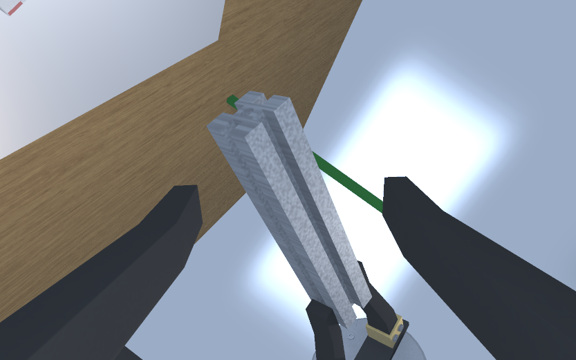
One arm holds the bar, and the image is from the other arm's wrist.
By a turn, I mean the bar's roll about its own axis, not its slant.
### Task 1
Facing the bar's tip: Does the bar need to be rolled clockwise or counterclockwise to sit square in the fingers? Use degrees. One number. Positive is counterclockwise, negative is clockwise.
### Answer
6.5
